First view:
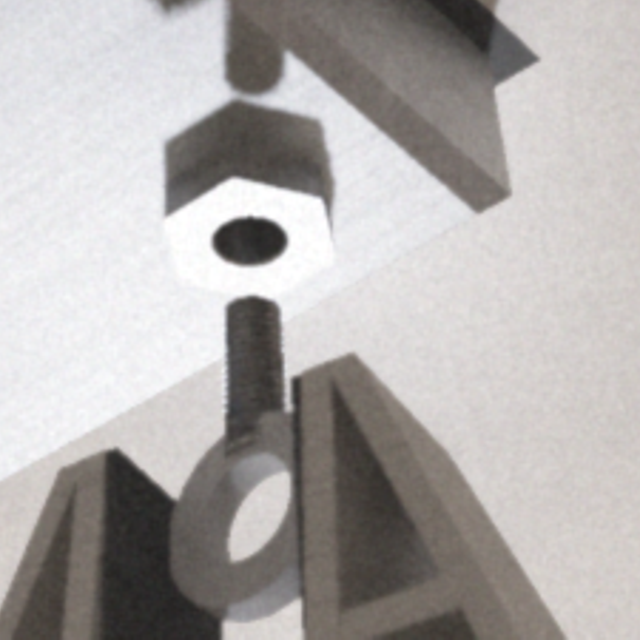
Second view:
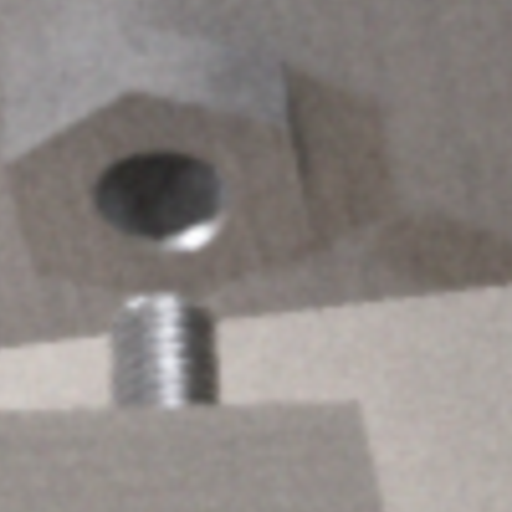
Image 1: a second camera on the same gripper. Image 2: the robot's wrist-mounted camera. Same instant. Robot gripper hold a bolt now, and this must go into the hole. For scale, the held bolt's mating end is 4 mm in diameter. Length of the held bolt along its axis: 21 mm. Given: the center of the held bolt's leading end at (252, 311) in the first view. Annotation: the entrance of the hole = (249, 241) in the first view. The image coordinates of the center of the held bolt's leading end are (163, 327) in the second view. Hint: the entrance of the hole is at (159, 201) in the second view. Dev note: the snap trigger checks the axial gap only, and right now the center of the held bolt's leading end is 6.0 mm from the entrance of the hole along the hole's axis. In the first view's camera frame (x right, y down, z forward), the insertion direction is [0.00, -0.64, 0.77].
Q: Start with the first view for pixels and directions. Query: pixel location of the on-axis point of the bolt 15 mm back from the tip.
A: (259, 511)
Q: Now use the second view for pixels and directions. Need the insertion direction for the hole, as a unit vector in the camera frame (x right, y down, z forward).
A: [0.00, -0.64, 0.77]
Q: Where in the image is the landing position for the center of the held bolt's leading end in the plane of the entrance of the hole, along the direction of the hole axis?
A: (159, 201)
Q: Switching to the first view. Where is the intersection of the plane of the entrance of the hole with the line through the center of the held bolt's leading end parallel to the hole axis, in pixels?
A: (249, 241)
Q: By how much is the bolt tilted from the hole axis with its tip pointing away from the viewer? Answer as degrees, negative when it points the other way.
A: 0.0
